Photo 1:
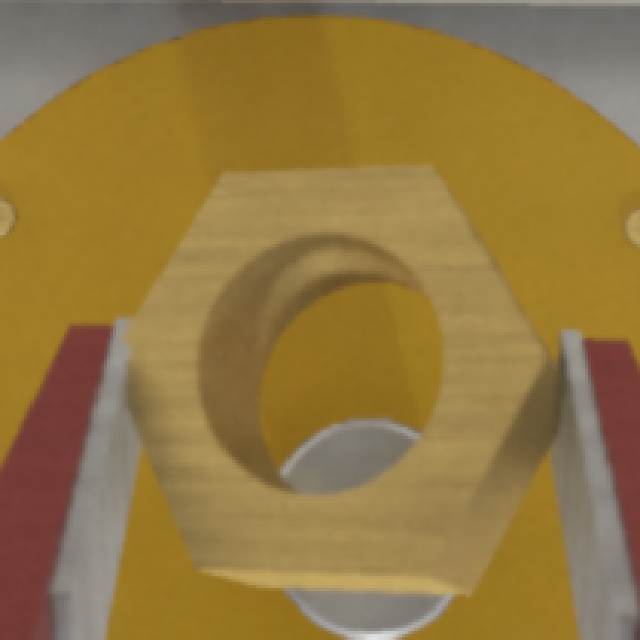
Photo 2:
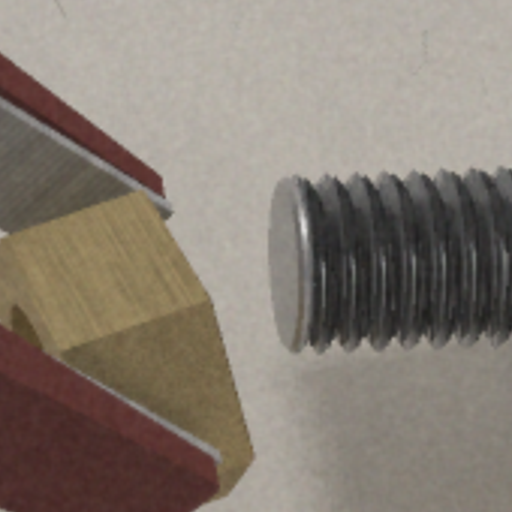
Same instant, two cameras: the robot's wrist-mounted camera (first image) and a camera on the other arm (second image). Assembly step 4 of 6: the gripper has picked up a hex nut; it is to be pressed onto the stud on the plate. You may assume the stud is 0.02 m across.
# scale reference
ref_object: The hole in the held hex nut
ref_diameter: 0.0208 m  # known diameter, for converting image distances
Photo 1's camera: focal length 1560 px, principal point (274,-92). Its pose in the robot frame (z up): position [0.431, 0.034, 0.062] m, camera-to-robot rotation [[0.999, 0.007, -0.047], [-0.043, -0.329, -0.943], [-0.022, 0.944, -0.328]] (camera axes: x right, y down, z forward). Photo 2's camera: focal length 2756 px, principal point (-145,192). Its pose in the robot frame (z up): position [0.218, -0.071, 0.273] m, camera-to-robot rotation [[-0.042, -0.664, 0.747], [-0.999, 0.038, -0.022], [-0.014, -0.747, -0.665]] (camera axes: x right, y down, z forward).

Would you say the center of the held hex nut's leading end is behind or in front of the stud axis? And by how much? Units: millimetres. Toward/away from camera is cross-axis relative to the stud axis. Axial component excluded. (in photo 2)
behind, 8 mm

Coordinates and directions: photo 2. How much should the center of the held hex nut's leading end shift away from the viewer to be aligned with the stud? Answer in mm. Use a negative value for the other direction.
-8

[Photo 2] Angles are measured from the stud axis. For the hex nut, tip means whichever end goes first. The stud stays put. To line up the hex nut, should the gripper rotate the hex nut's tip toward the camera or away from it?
Rotate the tip 5° toward the camera.

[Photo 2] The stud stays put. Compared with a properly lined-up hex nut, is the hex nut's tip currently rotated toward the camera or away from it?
The tip is rotated 5° away from the camera.

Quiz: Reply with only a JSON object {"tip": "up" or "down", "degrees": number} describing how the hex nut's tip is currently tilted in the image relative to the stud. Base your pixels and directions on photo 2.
{"tip": "up", "degrees": 17}

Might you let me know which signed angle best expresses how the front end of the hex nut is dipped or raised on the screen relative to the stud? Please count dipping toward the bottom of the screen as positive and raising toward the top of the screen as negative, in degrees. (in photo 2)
-17°
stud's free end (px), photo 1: (370,527)
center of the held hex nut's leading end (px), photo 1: (370,398)
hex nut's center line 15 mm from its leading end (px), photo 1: (324,364)
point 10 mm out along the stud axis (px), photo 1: (371,532)
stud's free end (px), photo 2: (283,265)
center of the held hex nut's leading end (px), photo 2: (187,344)
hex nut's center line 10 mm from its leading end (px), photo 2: (104,373)
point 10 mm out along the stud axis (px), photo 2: (191,269)
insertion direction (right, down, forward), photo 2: [1.00, -0.04, 0.02]
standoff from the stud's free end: 10 mm
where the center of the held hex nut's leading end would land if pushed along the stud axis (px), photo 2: (274,340)
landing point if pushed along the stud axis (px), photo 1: (368,401)

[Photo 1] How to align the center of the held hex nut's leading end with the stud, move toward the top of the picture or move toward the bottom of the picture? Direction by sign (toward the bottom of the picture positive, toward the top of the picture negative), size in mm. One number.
11

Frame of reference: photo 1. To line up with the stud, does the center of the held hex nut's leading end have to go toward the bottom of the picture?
yes
